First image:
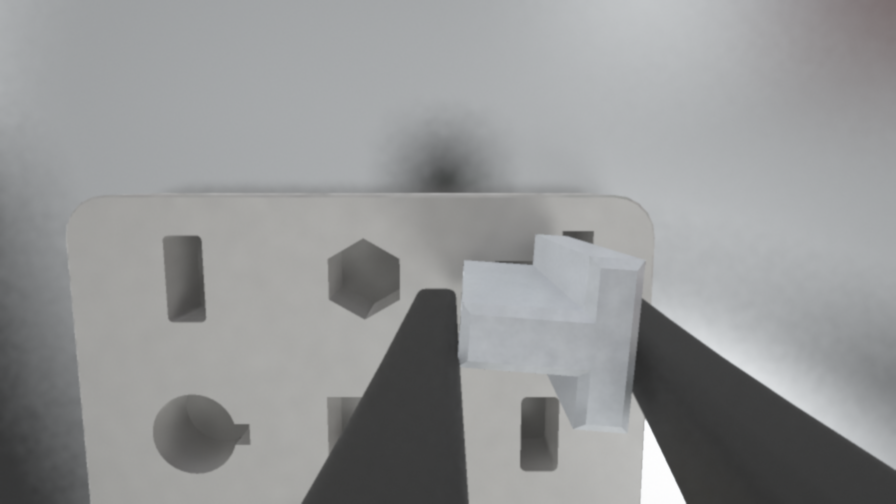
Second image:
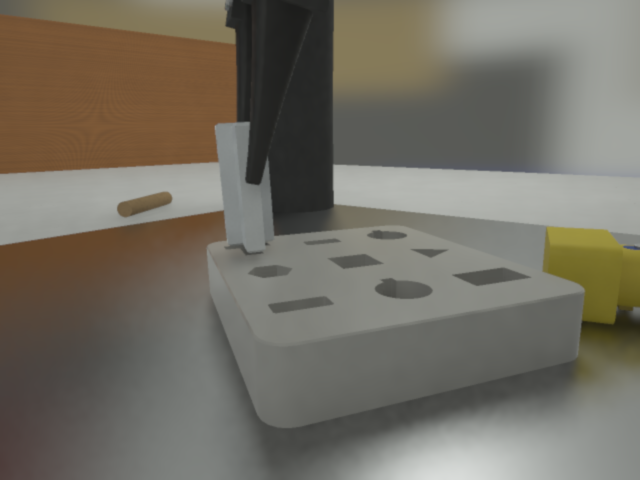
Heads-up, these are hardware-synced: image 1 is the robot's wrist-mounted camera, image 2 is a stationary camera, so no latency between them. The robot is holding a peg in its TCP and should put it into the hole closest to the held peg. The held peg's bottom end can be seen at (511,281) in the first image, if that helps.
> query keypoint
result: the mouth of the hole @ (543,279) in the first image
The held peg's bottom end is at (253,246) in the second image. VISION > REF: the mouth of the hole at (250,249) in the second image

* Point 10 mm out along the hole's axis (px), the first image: (552,287)
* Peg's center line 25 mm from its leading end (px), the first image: (523,301)
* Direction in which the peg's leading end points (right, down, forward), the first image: [0.04, -0.10, 0.99]
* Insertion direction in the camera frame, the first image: [0.00, -0.14, 0.99]
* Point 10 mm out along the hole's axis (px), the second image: (249,228)
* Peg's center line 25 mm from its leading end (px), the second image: (248,192)
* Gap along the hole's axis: 0.3 cm
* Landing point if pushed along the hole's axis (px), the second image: (253,252)
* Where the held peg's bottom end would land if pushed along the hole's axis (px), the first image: (510,279)
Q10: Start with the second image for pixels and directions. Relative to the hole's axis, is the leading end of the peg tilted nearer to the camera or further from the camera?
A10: Further
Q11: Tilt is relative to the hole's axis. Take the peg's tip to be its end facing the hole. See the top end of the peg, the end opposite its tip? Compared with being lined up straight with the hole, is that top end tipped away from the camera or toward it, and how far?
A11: Toward the camera, 3 degrees.
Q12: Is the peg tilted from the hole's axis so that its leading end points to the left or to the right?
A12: Right
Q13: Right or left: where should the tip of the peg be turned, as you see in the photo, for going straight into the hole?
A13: left
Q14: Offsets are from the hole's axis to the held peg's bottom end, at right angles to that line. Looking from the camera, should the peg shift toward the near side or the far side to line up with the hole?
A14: Far side
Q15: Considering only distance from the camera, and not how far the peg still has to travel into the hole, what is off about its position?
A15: It is too close to the camera
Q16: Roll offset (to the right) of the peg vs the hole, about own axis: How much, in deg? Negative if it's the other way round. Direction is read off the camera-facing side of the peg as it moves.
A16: -4
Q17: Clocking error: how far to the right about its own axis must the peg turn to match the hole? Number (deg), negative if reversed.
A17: 4
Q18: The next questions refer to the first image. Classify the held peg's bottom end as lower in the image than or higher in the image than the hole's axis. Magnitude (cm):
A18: 0.0 cm
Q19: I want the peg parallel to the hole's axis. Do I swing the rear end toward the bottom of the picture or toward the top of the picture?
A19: Down
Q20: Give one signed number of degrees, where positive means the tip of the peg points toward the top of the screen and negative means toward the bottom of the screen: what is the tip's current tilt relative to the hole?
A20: -2
